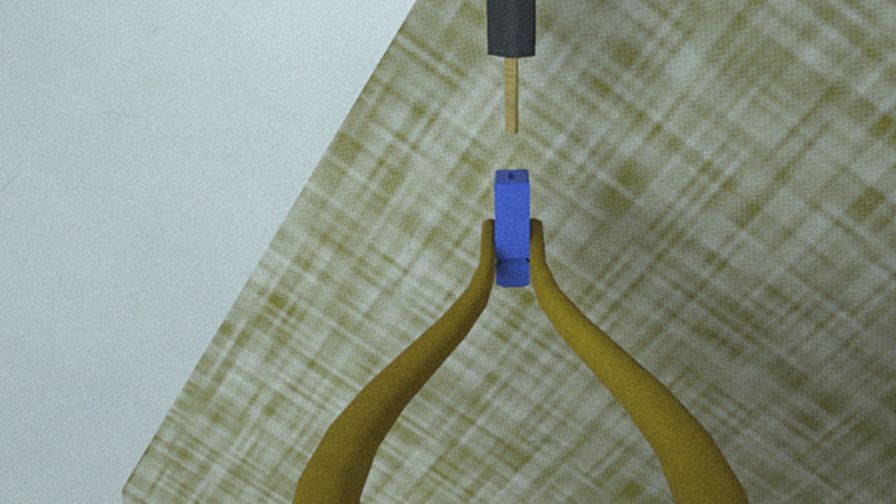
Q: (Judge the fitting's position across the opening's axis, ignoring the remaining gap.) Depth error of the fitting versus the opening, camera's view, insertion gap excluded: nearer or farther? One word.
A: farther

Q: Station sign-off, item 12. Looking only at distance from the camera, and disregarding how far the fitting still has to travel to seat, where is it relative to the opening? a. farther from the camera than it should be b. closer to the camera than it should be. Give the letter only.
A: a
